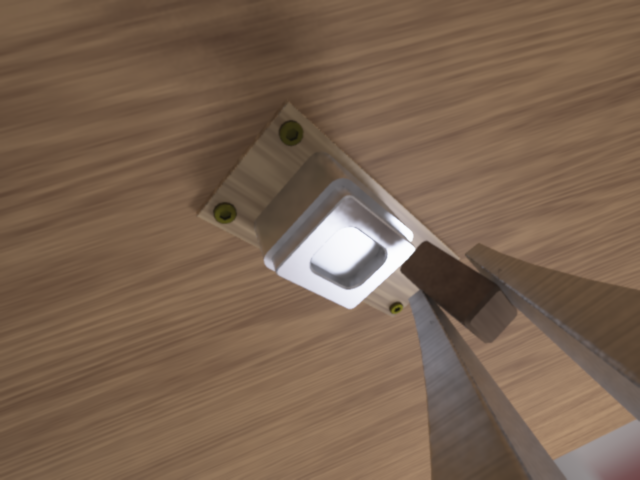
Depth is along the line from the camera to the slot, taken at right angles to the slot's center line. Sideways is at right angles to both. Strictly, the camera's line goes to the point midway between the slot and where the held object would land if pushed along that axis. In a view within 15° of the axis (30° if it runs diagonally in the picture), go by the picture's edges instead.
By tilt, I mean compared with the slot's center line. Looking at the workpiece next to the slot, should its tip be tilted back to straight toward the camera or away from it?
Its tip should be tilted back toward the camera.
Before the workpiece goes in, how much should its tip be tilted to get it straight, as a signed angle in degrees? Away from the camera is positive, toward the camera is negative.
-4°
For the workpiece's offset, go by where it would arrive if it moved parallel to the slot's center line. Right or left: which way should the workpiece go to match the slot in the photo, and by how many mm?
Left, 14.9 mm
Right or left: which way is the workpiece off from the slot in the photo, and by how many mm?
Right, 14.9 mm
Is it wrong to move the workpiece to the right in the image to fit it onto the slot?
Yes
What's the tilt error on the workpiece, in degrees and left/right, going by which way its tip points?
11° left
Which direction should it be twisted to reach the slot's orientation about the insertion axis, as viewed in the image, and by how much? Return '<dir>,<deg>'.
counterclockwise,5
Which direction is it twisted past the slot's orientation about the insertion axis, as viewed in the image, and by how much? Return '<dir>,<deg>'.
clockwise,5
